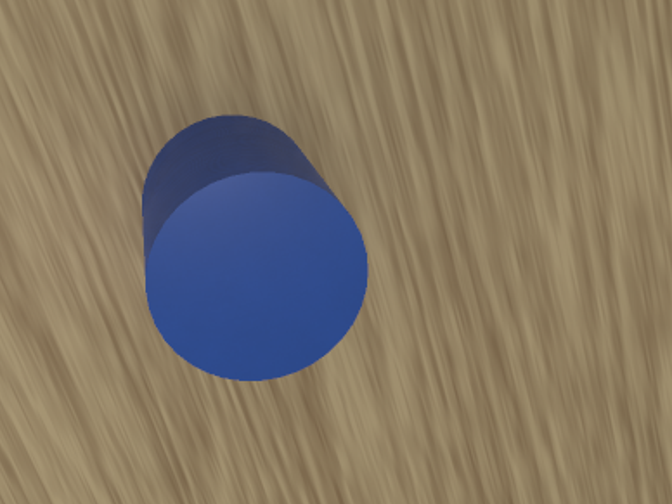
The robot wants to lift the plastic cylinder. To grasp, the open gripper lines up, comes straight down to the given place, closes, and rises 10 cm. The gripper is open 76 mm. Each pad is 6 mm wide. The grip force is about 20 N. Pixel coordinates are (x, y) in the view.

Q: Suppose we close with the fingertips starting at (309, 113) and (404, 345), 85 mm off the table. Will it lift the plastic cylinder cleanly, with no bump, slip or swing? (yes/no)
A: no
